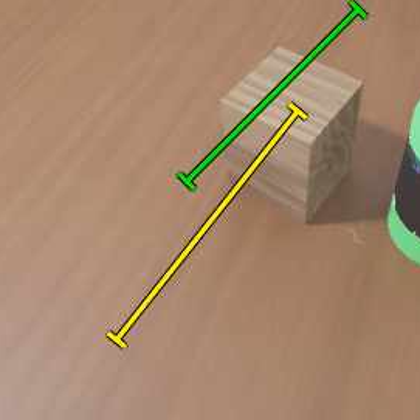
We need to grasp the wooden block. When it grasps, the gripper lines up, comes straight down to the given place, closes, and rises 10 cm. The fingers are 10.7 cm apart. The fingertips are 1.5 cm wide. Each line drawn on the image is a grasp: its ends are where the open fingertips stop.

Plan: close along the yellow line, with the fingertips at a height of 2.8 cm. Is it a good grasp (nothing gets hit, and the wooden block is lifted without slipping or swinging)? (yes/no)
no
